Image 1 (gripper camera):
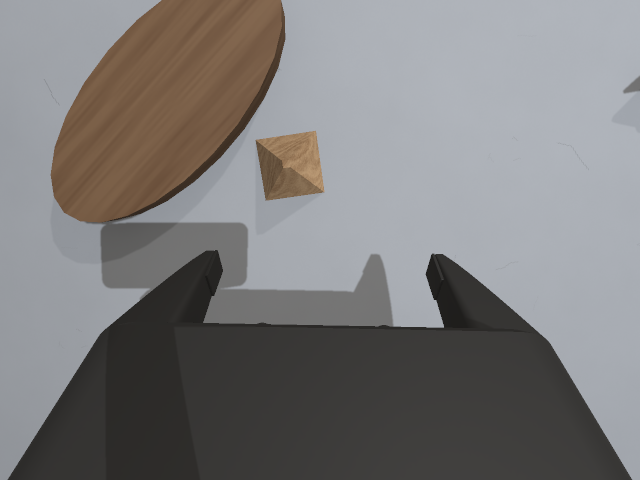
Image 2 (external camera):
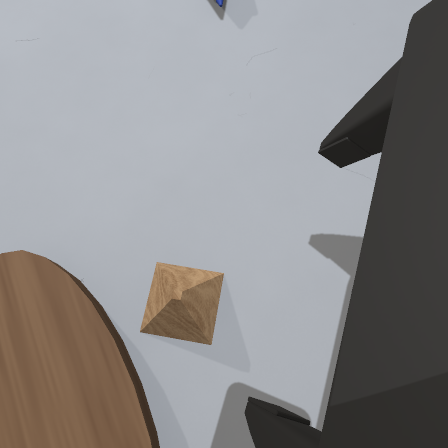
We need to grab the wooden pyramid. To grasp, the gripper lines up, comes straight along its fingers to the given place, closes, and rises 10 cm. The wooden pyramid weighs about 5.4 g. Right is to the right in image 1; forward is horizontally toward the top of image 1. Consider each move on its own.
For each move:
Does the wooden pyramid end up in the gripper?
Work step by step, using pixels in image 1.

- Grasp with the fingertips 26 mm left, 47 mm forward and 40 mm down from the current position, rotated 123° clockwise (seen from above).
Open fingertips: (232, 229) and (323, 83)
Their height above the table: 10 mm
Way in: clear.
The fingers overlap it by 6 mm from their tips.
They meet a corner or a slope.
That's too steep for friction to hold.
Answer: No.

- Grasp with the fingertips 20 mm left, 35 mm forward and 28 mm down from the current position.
Open fingertips: (195, 180) and (373, 183)
Their height above the table: 22 mm
Way in: clear.
Between the pads: nothing. They close 5 mm short of it.
Answer: No.
